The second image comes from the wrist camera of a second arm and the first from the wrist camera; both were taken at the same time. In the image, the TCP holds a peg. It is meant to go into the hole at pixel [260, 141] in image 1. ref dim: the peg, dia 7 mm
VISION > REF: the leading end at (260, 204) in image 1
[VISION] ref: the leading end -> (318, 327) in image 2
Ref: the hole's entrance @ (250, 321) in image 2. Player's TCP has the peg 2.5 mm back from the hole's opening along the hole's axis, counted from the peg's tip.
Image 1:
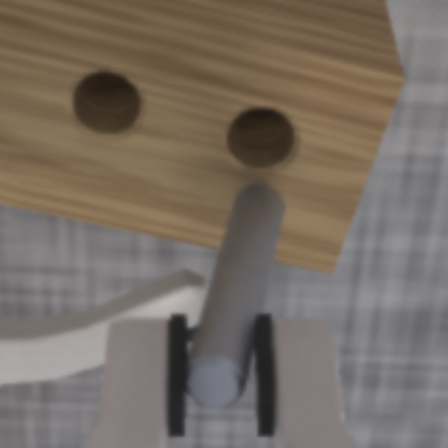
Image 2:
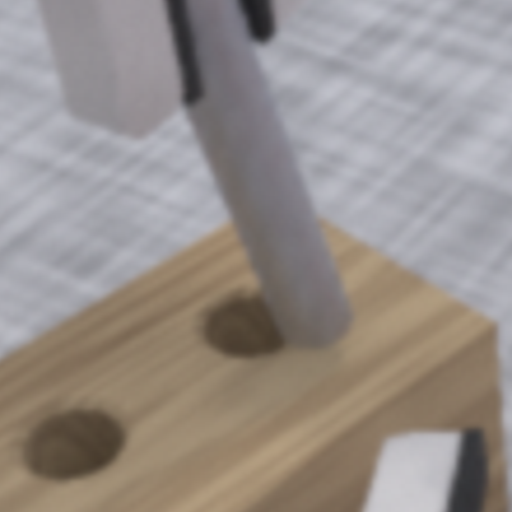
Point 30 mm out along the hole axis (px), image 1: (267, 268)
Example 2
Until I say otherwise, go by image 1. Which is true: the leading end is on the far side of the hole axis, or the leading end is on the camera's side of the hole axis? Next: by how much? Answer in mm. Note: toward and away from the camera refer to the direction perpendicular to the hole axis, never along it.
Far side, 8 mm
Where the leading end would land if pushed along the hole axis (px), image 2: (322, 346)
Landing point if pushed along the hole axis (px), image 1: (259, 194)
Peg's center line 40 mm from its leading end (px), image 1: (216, 372)
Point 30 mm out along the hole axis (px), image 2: (190, 51)
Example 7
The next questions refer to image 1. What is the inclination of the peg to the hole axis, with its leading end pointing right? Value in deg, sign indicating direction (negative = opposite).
8
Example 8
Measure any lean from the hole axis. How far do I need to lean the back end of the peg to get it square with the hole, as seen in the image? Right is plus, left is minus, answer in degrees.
8°
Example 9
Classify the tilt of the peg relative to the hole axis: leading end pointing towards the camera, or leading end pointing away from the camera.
Away
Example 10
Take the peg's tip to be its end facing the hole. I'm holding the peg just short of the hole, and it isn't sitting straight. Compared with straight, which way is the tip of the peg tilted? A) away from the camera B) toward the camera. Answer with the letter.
A
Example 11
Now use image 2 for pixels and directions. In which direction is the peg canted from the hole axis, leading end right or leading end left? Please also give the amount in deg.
Right, 8 degrees
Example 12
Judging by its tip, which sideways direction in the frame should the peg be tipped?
Left
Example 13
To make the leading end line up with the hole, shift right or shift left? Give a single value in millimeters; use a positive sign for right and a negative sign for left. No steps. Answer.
-6
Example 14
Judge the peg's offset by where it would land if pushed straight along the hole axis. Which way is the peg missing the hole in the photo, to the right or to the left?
It's missing it to the right.
